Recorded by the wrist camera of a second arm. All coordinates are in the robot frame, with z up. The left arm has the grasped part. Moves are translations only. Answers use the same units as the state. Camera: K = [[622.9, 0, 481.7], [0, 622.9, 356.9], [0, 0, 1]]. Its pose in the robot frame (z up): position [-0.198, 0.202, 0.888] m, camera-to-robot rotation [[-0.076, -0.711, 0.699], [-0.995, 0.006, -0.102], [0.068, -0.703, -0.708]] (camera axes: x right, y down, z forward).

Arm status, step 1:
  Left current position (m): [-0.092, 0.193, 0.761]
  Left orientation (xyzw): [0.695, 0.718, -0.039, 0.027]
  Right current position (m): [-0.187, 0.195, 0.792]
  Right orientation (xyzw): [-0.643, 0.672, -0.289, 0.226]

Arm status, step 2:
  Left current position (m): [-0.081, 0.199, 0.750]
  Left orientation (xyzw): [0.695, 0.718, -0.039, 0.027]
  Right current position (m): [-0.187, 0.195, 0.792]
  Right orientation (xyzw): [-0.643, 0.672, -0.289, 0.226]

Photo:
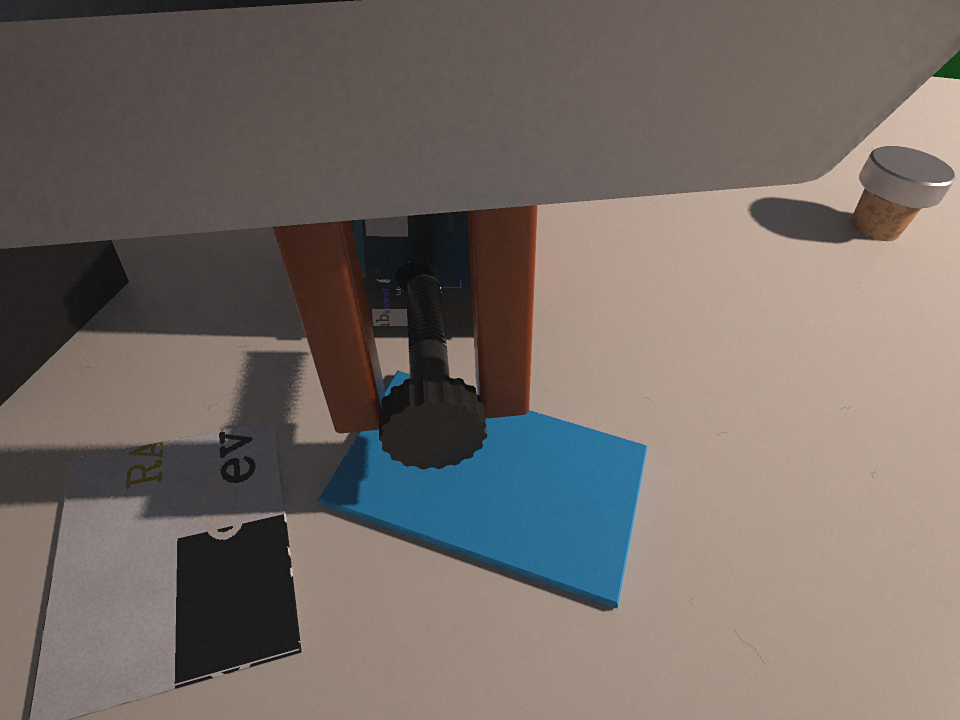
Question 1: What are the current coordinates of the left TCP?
[-0.081, 0.199, 0.750]
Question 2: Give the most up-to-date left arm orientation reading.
[0.695, 0.718, -0.039, 0.027]
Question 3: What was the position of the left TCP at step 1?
[-0.092, 0.193, 0.761]
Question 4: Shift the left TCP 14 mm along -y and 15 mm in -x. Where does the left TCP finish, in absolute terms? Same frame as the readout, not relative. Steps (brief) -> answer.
Now at [-0.081, 0.199, 0.750]
Move by [-0.015, -0.014, 0.000]
x: -0.081 - 0.015 = -0.096
y: 0.199 - 0.014 = 0.185
z: 0.750 + 0.000 = 0.750
Final answer: [-0.096, 0.185, 0.750]
